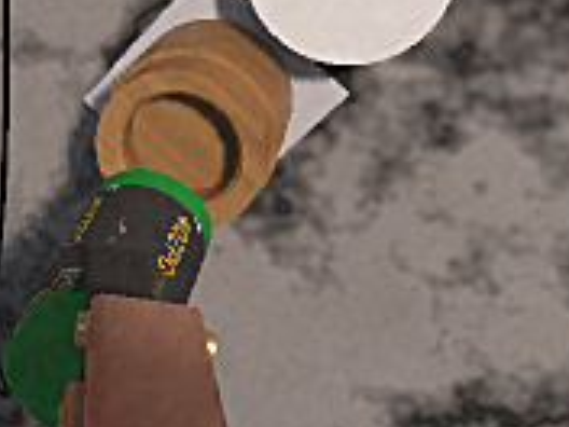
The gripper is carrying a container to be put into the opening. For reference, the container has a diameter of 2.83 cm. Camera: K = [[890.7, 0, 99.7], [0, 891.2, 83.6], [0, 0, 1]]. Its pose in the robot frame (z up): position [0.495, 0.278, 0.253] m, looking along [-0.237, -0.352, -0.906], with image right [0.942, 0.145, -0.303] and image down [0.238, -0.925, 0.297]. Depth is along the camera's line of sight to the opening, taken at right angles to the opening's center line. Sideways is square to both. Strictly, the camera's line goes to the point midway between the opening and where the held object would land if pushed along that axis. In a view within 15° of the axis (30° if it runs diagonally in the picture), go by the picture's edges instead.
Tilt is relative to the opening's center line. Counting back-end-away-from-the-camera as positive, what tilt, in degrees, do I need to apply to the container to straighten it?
-11 degrees

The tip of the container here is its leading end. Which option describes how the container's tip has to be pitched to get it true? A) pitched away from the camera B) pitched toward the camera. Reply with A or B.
A

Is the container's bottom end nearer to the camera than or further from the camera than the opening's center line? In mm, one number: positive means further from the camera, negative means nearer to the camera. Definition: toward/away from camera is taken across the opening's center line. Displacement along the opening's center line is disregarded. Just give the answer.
5.3

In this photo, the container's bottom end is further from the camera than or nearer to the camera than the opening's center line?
Further

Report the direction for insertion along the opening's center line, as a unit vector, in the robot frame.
[0.00, 0.00, -1.00]
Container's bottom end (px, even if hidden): (154, 215)
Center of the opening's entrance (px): (177, 152)
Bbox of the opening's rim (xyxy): [120, 96, 237, 207]
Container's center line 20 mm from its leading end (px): (126, 271)
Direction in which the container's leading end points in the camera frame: [0.34, -0.47, 0.81]
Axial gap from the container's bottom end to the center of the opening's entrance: 24.1 mm
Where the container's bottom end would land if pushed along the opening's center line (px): (177, 174)
